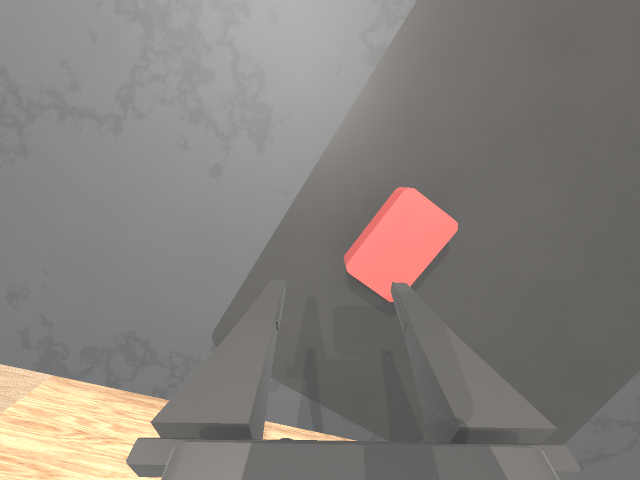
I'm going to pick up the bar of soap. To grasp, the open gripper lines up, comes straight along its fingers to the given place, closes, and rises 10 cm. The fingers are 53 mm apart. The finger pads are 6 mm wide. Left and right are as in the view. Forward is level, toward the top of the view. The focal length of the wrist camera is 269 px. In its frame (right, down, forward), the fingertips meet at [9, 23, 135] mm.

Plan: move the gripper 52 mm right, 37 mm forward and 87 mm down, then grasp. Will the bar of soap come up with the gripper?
No.
